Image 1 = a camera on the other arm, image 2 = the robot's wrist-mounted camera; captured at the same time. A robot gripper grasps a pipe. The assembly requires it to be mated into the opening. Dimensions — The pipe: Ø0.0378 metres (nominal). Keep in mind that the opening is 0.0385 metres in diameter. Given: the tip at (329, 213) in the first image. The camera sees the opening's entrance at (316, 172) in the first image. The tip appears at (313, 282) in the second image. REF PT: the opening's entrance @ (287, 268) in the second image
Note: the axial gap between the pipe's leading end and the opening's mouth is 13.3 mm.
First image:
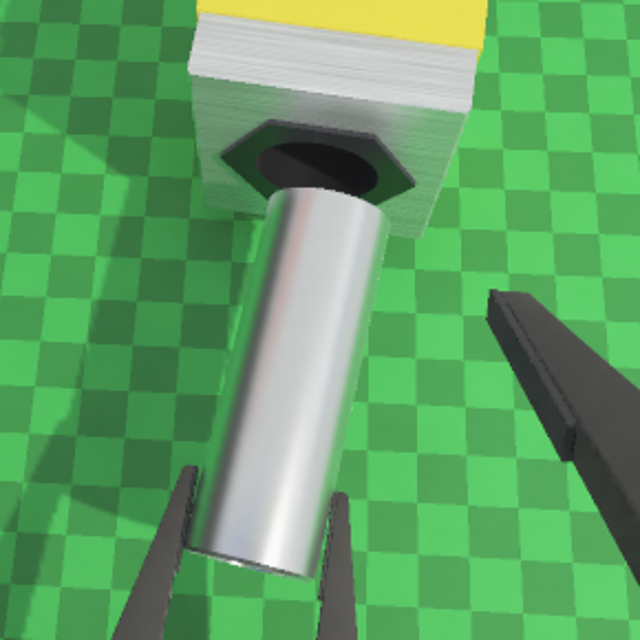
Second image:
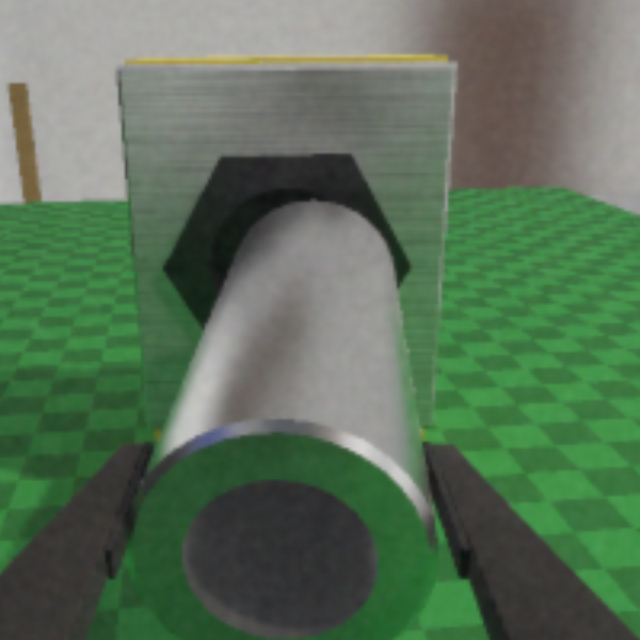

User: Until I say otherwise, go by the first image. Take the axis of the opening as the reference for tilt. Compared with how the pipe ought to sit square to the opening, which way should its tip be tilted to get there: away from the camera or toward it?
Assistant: Away from the camera

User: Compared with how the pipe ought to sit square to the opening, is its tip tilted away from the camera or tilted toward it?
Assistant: Toward it

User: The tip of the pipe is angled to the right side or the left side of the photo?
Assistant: It is angled to the right side.

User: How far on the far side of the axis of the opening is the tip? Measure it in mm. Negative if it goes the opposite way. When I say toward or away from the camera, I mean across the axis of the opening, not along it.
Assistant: 0.0
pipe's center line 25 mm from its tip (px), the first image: (311, 289)
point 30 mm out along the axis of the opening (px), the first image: (301, 260)
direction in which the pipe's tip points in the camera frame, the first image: [0.24, -0.92, 0.29]
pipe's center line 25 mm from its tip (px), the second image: (308, 320)
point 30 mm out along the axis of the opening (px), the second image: (287, 302)
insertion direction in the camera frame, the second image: [0.00, -0.41, 0.91]
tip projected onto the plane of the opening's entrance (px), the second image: (311, 268)
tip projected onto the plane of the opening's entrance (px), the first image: (335, 175)

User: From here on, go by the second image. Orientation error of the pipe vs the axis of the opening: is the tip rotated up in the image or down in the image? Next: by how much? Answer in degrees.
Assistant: 3.1° up
